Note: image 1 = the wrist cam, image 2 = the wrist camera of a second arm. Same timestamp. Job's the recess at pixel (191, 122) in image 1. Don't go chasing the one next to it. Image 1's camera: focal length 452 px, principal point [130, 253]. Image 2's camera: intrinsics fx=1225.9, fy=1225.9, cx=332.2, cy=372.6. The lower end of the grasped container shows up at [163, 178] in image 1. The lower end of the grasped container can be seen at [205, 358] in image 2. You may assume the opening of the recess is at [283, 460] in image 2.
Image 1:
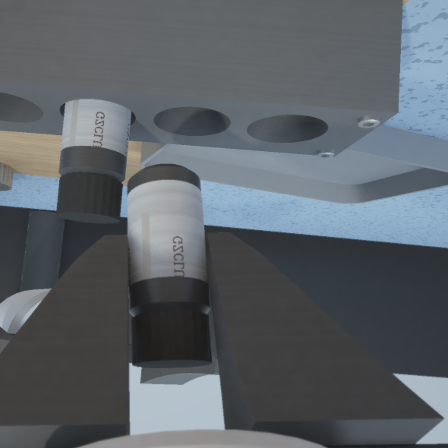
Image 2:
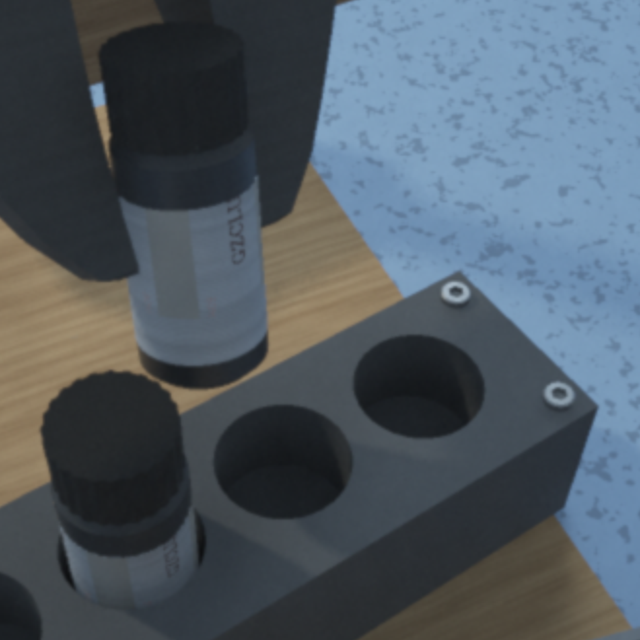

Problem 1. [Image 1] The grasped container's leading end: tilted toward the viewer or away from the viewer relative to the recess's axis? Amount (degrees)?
15 degrees away
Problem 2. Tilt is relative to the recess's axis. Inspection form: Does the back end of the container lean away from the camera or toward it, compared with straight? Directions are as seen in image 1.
The back end leans 15° toward the camera.
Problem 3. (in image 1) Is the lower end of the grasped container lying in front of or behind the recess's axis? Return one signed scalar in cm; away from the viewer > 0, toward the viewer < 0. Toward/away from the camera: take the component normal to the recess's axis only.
-1.20
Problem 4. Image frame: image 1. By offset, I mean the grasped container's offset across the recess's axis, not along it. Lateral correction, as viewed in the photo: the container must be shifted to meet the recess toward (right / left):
Right
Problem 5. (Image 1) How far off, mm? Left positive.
7.4 mm
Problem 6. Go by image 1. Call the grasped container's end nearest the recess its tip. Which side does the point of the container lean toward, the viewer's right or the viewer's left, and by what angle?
The viewer's left, 7°
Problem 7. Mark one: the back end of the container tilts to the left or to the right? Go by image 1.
right
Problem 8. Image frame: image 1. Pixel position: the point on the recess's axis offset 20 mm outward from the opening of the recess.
[186, 182]
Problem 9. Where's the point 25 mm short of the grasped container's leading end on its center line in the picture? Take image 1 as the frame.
[167, 258]
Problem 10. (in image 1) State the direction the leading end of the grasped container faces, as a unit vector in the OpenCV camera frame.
[-0.02, -0.94, 0.34]
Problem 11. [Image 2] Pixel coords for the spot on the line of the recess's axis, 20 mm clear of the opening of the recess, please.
[283, 391]
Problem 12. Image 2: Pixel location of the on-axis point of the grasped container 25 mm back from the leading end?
[190, 226]
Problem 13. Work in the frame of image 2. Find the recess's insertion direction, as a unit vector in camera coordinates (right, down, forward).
[-0.04, 0.62, 0.78]
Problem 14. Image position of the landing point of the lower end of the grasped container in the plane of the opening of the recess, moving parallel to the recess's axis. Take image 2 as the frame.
[210, 436]
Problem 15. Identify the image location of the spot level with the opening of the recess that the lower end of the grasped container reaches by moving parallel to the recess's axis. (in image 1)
[169, 106]
